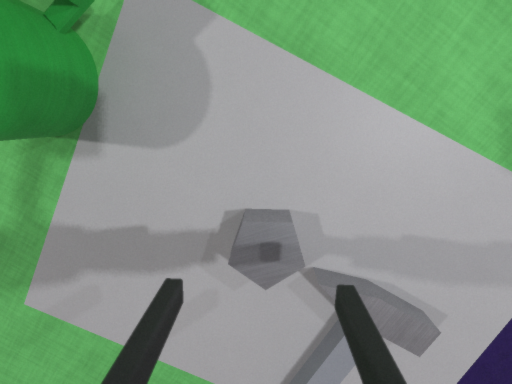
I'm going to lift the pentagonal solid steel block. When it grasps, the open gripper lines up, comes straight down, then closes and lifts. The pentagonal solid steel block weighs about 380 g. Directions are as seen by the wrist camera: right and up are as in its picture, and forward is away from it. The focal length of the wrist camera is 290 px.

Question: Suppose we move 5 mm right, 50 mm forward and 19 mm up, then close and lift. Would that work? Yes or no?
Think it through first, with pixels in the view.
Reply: Open fingertips: (211, 234) and (321, 238)
Their height above the table: 30 mm
Way in: clear.
Between the pads: nothing. They close 2 mm short of it.
Answer: No
